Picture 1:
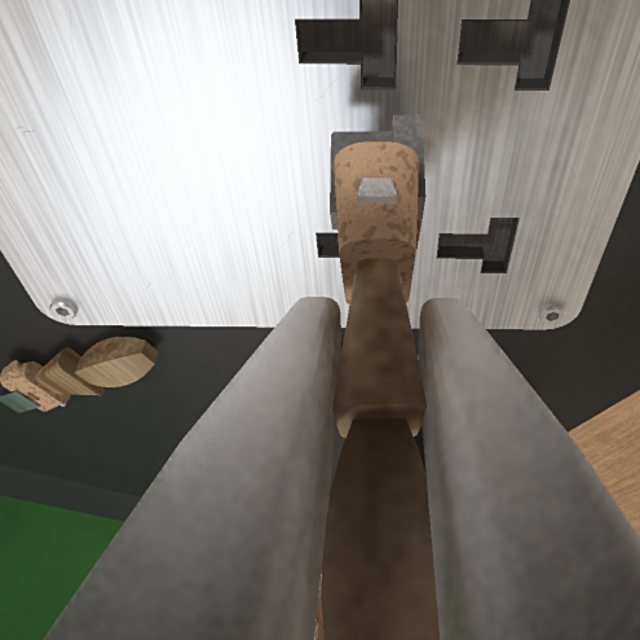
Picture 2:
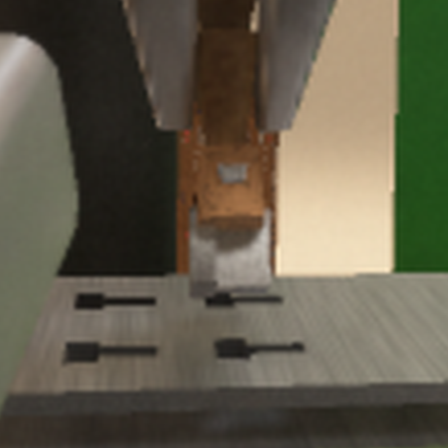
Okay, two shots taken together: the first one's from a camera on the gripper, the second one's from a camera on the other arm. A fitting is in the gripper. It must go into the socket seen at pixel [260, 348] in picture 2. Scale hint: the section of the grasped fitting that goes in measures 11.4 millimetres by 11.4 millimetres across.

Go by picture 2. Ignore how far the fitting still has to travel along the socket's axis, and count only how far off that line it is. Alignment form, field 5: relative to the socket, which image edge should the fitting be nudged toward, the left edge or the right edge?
Right edge
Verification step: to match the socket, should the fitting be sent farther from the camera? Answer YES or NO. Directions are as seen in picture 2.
NO
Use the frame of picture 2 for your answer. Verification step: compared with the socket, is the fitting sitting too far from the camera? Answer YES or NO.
YES
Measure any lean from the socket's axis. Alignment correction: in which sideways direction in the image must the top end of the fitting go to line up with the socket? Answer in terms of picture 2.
Right
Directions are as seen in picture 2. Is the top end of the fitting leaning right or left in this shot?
Left.
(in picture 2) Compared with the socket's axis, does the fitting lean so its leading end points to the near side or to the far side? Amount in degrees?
21° to the near side
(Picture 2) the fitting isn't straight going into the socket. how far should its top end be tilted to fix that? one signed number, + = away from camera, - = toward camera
-21°
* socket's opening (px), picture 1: (346, 42)
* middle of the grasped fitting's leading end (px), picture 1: (375, 141)
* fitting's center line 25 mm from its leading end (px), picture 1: (377, 322)
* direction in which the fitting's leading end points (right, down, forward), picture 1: [-0.01, -0.95, 0.32]
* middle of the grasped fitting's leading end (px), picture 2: (230, 290)
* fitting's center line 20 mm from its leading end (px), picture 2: (226, 159)
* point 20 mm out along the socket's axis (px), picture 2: (263, 208)
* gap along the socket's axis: 6.3 mm
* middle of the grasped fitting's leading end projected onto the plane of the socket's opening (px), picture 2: (229, 333)
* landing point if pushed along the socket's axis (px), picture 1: (376, 115)
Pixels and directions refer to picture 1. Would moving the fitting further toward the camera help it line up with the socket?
Yes
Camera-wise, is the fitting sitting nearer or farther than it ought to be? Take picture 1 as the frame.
farther
